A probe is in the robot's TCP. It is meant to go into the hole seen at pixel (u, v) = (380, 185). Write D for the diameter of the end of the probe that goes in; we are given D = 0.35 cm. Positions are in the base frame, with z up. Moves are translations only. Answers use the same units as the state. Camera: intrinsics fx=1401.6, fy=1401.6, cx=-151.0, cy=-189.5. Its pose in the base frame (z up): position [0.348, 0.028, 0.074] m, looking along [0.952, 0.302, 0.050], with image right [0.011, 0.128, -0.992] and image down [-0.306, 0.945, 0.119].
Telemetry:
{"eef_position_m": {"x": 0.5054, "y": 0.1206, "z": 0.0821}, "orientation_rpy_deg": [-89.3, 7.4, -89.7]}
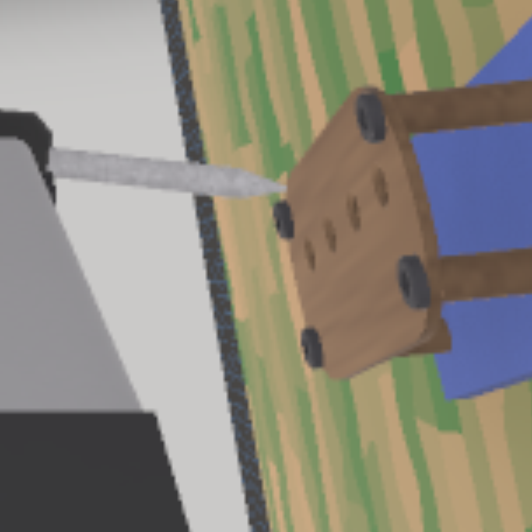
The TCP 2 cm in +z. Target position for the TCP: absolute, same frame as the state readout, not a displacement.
{"x": 0.5054, "y": 0.1206, "z": 0.1021}
